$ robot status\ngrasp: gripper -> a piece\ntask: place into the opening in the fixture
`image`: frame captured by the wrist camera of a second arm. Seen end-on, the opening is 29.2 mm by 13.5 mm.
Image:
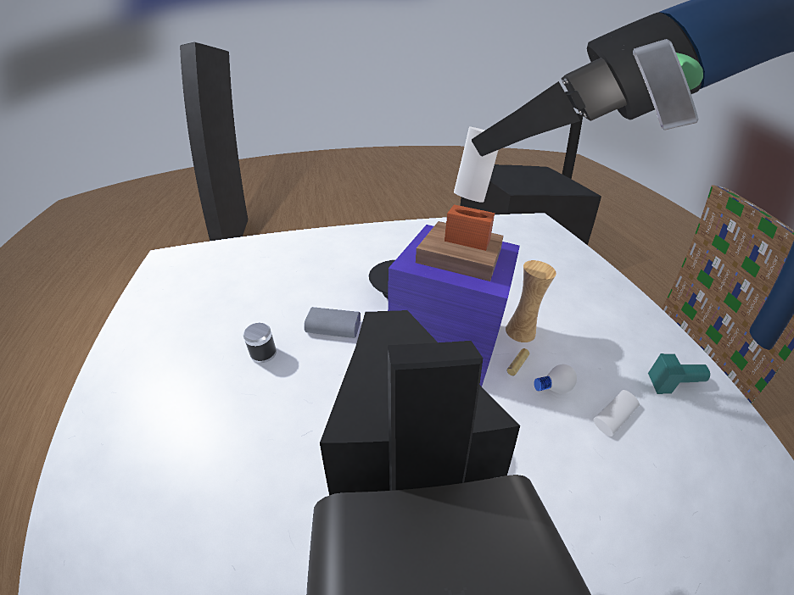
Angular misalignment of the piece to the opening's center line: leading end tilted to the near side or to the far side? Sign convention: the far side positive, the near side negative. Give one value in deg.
2
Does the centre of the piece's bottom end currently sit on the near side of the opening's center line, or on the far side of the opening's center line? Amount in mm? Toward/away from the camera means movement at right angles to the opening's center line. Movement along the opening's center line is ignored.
Can't tell exactly from this view: somewhere between 3 mm to the near side and 7 mm to the far side. A closer look or another angle would help.
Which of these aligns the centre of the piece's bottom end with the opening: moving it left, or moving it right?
Right
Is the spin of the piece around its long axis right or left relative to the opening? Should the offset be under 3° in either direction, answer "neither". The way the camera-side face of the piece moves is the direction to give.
neither
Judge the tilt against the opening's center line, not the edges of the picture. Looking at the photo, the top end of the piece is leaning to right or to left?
right
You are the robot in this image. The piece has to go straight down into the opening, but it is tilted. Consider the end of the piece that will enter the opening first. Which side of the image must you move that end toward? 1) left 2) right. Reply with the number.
2
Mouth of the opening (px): [471, 213]
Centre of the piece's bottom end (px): [468, 196]
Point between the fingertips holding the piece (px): [477, 146]
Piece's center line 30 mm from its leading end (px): [476, 165]
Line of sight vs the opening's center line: 68°
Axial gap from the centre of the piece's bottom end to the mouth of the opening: 14 mm
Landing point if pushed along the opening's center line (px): [466, 211]
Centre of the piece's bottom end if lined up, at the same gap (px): [473, 198]
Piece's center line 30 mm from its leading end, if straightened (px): [472, 164]
